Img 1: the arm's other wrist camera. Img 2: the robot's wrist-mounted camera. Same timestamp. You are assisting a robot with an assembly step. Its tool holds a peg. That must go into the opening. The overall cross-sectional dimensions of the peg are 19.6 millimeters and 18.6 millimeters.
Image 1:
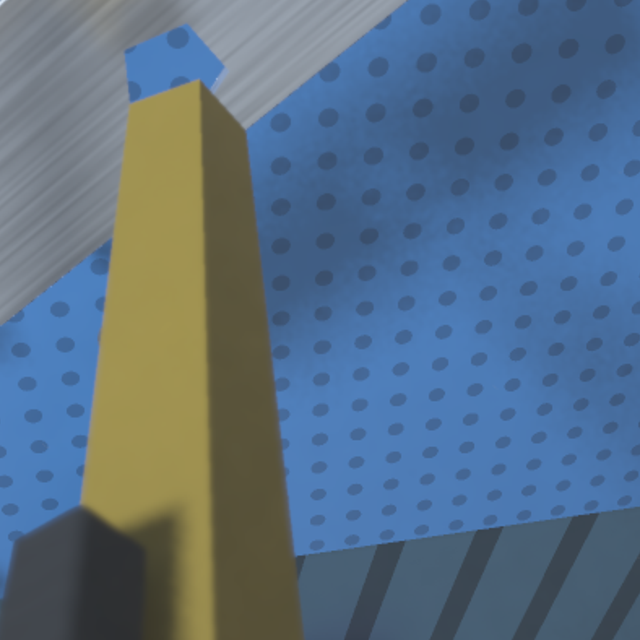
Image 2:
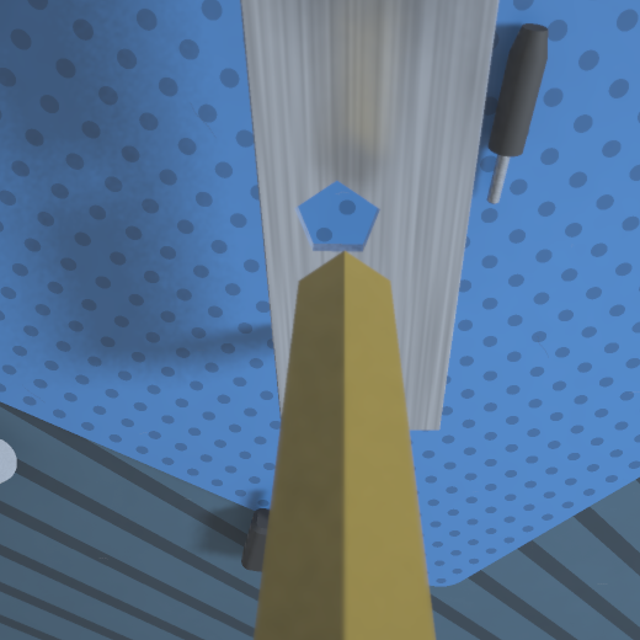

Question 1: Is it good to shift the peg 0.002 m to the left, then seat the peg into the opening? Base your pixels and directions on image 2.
No. Swing the peg's back end 8.2° further from the camera, pivoting on its tip. Then make that move, and guide it straight in.
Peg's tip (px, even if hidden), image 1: (183, 130)
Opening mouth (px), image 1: (173, 77)
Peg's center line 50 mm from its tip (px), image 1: (181, 337)
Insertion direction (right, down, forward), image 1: [-0.12, -0.48, 0.87]
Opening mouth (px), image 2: (337, 221)
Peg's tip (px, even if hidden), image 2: (344, 291)
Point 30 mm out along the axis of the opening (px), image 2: (333, 292)
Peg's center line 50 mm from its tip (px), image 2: (344, 447)
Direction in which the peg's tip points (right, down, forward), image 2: [0.00, -0.54, 0.84]
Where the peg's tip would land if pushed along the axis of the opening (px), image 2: (347, 221)
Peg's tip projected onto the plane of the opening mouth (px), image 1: (165, 67)
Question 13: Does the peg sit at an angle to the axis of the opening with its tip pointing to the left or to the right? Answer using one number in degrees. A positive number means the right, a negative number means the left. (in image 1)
8.0
